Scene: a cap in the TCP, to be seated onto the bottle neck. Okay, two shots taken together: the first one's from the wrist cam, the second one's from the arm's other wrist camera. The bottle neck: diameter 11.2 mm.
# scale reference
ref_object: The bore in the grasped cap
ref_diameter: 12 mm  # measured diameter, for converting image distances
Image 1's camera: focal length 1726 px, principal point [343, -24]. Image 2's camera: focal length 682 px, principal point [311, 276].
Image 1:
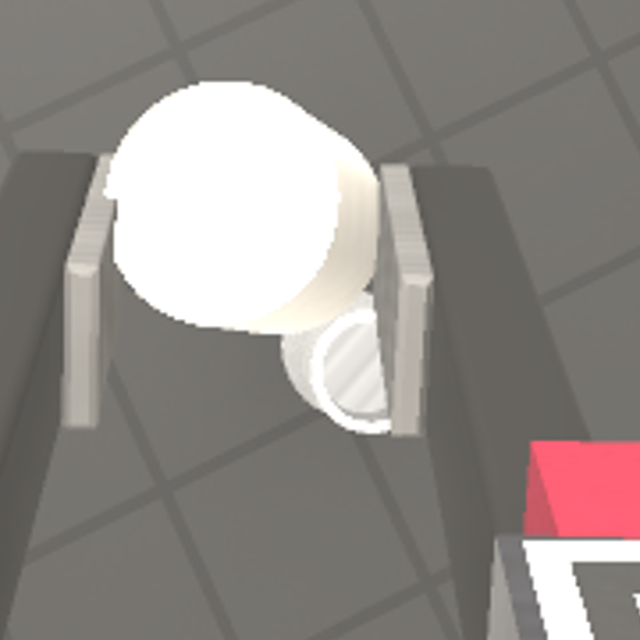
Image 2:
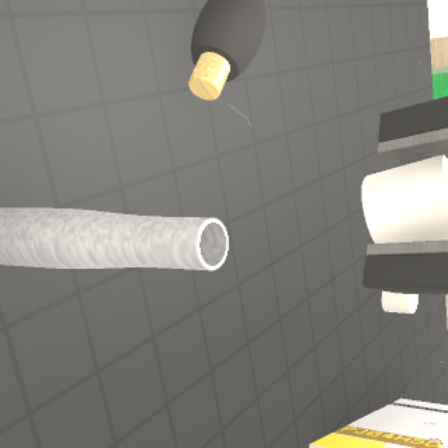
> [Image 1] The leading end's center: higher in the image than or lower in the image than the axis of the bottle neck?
Higher

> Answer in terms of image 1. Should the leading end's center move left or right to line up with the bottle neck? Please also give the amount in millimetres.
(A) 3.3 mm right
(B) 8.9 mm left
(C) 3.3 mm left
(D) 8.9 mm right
D

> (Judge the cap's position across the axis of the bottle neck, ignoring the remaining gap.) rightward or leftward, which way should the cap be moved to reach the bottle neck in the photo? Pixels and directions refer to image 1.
rightward
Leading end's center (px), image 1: [281, 225]
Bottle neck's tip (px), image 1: [371, 371]
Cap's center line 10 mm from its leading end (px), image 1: [245, 211]
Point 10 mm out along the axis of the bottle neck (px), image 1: [378, 377]
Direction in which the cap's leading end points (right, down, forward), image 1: [0.21, 0.23, 0.95]
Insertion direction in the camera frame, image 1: [-0.05, 0.17, 0.98]
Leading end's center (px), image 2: [376, 214]
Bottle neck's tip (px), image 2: [213, 244]
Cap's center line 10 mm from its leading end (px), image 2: [423, 202]
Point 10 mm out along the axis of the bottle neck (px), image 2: [253, 245]
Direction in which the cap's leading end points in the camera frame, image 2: [-0.90, 0.20, 0.39]
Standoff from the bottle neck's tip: 31.0 mm
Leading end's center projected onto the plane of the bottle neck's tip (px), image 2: [250, 213]
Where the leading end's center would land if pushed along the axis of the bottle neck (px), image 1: [276, 235]

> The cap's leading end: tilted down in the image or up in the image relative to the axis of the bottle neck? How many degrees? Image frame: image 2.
14° down

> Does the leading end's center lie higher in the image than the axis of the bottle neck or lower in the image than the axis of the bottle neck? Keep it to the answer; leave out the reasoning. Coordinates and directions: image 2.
Higher

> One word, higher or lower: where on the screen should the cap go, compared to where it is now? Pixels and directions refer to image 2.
lower
